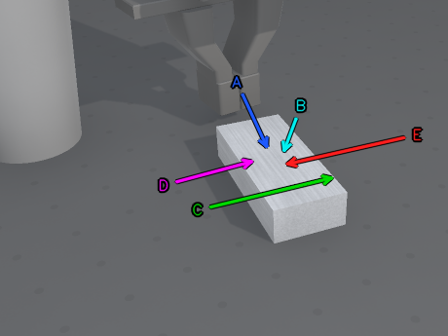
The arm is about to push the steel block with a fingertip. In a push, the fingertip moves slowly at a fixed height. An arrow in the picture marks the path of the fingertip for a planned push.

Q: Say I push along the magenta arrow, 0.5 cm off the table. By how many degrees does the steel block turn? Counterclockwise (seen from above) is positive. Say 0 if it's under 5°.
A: -30

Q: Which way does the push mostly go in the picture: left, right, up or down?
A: right

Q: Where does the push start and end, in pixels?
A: From (176, 181) to (251, 161)
